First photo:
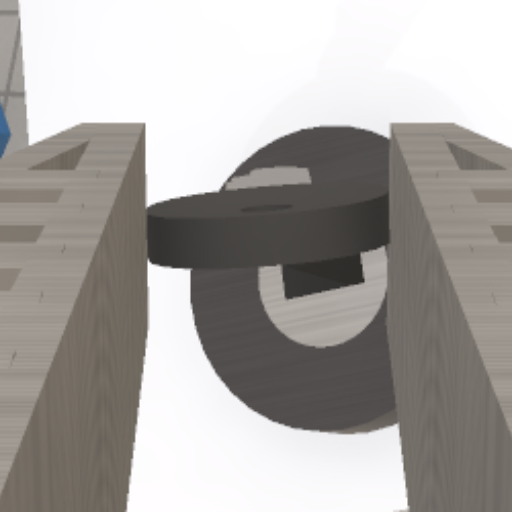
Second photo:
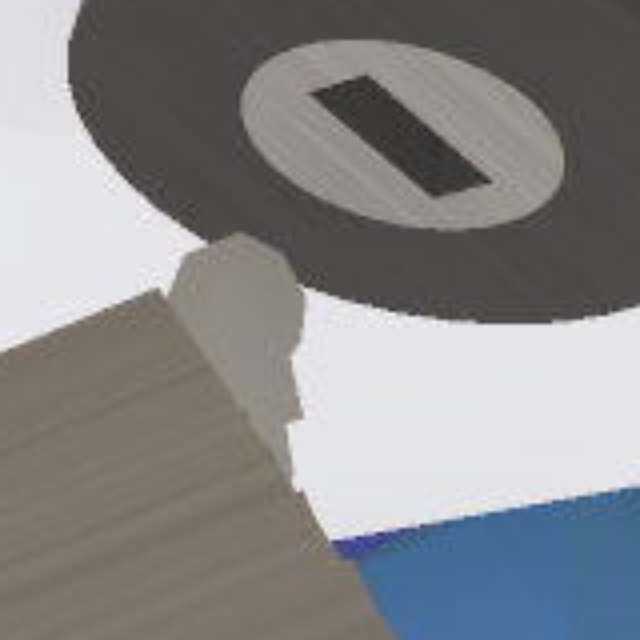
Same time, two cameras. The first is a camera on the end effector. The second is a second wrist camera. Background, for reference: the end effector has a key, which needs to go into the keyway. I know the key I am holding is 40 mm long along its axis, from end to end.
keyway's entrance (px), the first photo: (322, 273)
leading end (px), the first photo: (268, 181)
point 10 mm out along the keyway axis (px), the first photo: (277, 260)
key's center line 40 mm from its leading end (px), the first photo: (268, 240)
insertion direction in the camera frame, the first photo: [0.44, 0.30, 0.85]
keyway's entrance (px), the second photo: (401, 137)
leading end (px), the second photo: (267, 285)
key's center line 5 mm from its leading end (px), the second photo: (246, 342)
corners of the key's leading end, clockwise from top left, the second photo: (227, 273), (281, 252), (306, 297), (252, 318)
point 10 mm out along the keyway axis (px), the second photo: (354, 344)
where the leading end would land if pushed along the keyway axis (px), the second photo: (284, 216)
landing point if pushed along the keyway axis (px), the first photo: (284, 188)
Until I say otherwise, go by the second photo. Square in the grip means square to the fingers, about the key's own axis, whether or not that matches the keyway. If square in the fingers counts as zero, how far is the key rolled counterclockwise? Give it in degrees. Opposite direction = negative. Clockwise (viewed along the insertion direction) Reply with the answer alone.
4.8
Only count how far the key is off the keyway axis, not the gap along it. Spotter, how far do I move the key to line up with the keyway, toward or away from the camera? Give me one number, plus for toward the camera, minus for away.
+8.7 mm
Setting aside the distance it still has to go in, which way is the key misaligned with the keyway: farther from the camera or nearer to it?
Farther
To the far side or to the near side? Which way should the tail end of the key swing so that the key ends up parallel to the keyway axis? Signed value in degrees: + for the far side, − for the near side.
30.7
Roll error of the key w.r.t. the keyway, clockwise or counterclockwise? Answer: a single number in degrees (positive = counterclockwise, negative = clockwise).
-7.2
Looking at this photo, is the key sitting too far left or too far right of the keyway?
It's sitting too far left.
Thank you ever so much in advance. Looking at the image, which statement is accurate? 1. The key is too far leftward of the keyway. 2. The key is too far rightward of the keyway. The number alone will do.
1
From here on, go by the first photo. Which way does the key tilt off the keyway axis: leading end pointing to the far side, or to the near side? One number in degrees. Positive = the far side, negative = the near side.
30.1
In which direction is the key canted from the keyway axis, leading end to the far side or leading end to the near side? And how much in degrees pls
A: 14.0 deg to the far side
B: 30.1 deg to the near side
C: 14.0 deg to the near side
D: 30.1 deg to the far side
D
